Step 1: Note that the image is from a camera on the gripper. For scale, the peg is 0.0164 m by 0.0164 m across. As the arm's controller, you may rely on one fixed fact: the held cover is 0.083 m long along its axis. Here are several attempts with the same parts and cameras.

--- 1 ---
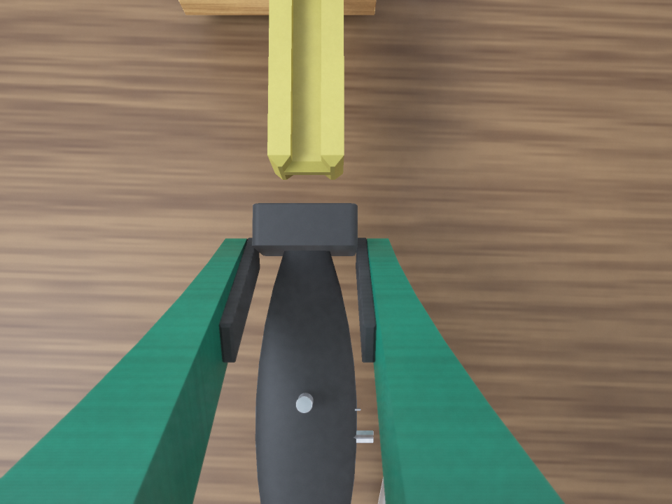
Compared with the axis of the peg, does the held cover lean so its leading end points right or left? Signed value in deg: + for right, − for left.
0

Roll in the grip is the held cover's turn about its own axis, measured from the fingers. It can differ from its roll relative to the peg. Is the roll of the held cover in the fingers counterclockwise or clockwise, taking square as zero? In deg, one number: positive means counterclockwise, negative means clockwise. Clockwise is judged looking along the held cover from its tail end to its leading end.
0

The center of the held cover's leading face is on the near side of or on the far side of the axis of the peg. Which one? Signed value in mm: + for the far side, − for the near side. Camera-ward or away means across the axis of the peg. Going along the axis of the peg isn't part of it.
0

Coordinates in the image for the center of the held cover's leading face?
[307, 212]

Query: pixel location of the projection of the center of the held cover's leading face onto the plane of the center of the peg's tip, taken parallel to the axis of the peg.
[307, 173]

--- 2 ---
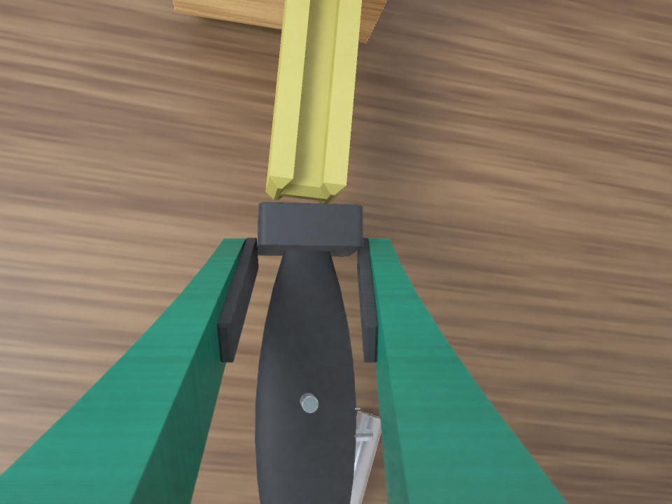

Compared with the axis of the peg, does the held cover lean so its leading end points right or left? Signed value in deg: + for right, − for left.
-5

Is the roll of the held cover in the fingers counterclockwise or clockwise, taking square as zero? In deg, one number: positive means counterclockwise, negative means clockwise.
-8

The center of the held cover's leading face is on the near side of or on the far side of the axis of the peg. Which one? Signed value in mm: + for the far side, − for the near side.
1

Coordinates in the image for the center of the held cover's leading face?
[307, 212]

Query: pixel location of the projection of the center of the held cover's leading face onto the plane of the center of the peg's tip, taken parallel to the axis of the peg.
[308, 199]

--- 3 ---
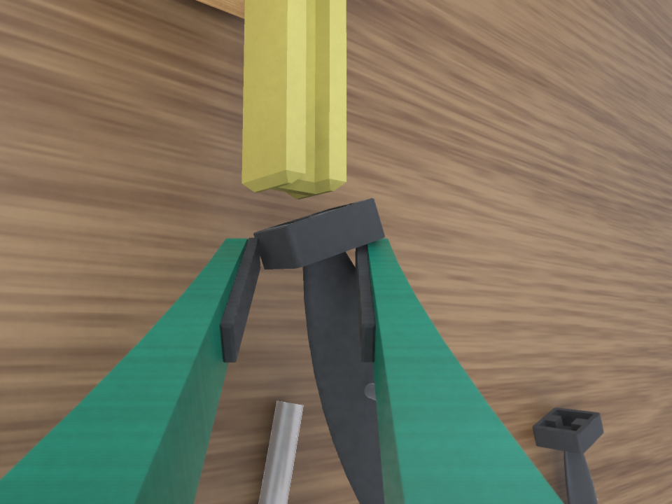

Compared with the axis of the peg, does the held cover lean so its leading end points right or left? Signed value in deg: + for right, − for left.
-17

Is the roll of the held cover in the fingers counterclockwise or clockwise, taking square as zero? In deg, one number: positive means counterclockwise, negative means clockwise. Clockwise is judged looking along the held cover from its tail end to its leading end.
-27

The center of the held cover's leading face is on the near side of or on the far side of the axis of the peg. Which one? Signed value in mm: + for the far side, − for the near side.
2

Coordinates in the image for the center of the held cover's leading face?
[311, 215]

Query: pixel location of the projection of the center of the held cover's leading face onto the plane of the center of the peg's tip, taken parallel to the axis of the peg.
[311, 194]

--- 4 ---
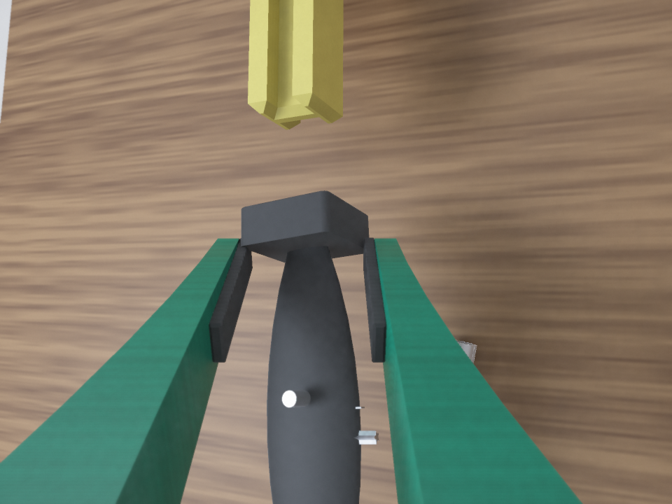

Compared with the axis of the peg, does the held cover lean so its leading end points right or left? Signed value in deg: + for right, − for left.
-2

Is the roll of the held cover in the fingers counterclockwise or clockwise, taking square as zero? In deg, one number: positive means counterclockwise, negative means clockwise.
27

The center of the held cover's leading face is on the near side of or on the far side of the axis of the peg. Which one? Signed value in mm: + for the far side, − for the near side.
-1

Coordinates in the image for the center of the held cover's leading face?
[306, 211]

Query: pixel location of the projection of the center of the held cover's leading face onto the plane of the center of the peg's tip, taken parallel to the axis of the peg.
[307, 117]

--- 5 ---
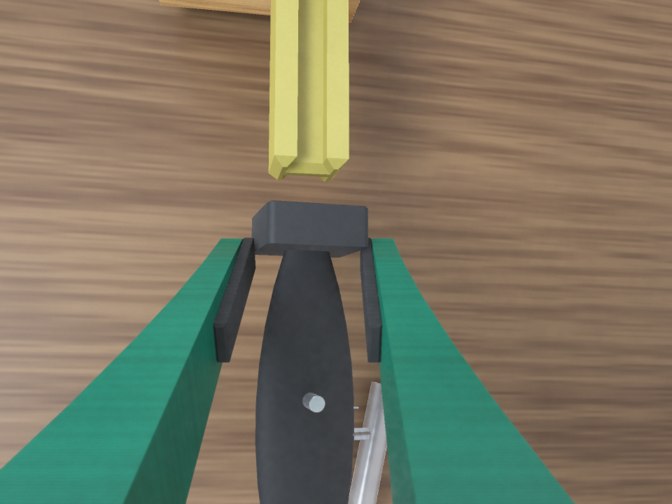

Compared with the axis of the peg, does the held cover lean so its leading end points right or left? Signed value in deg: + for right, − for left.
0

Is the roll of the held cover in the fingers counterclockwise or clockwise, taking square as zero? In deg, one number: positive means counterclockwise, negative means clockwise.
-17

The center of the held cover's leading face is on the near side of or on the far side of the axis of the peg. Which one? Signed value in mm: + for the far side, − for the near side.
-2

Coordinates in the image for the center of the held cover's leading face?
[307, 212]

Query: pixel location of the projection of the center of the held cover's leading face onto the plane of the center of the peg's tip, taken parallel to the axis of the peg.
[307, 172]

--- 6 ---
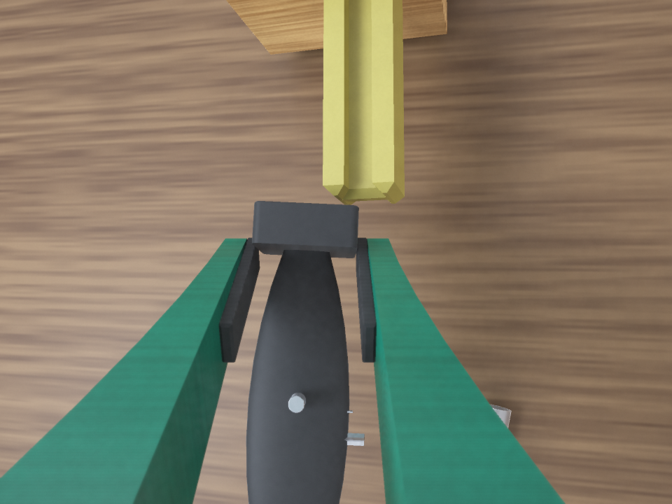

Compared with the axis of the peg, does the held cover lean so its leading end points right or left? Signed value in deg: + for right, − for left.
2

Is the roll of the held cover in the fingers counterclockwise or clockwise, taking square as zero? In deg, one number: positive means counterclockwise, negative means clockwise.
0

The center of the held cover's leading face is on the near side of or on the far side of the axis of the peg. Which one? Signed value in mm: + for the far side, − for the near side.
-6

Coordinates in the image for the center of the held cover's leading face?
[308, 212]

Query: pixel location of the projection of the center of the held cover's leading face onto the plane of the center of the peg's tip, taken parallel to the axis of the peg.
[308, 193]

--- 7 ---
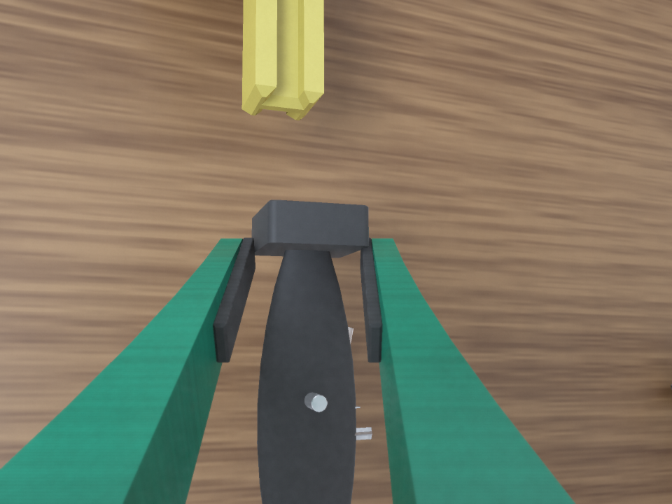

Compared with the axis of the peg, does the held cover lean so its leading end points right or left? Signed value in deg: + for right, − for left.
0

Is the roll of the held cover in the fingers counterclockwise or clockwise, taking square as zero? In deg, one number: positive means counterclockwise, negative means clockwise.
-18

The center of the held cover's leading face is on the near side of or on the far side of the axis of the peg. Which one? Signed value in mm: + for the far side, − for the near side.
-7

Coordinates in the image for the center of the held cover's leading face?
[307, 212]

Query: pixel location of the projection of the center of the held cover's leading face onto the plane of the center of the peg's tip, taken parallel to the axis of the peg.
[307, 98]

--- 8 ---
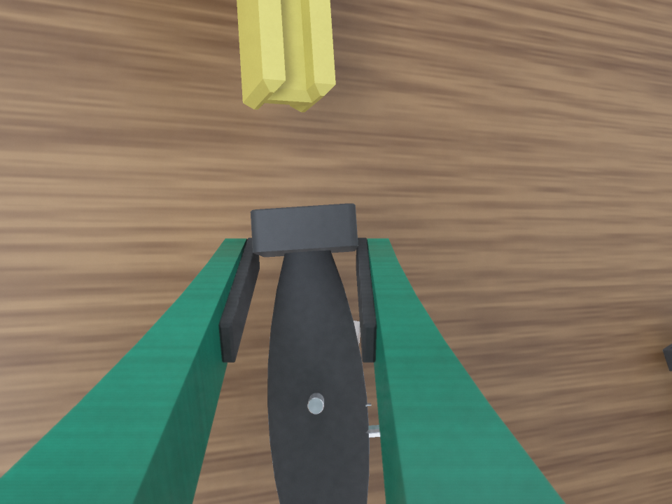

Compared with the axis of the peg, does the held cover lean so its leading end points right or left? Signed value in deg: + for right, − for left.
0

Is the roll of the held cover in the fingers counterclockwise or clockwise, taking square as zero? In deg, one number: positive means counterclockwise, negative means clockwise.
0

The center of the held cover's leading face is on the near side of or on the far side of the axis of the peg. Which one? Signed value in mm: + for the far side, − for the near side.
2

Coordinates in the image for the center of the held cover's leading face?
[305, 212]

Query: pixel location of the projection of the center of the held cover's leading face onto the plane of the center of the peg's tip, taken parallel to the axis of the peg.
[298, 104]
